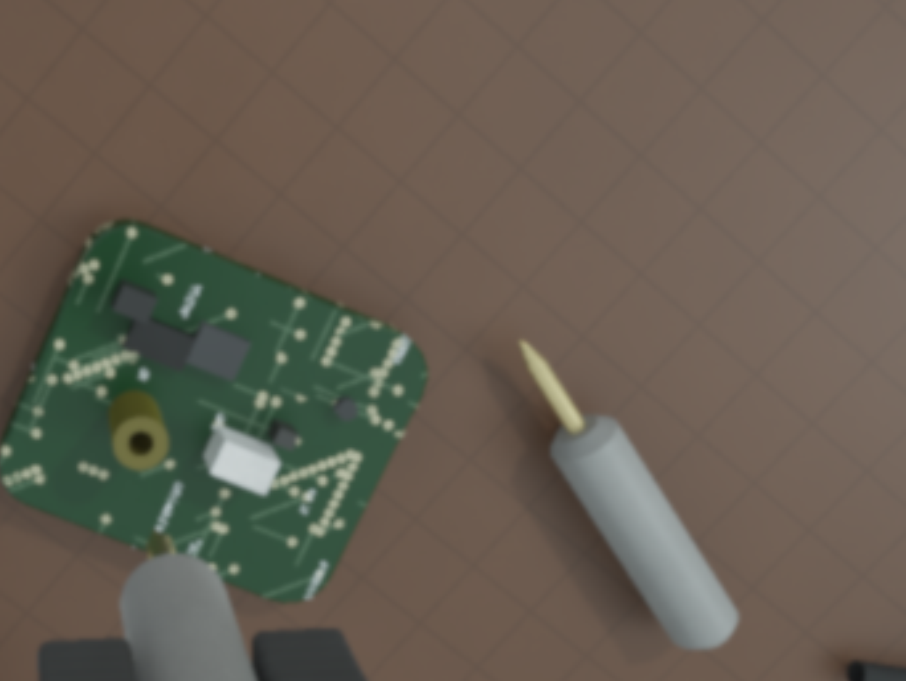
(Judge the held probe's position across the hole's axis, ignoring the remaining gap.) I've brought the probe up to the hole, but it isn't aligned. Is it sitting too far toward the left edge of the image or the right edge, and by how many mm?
The left edge, 1 mm
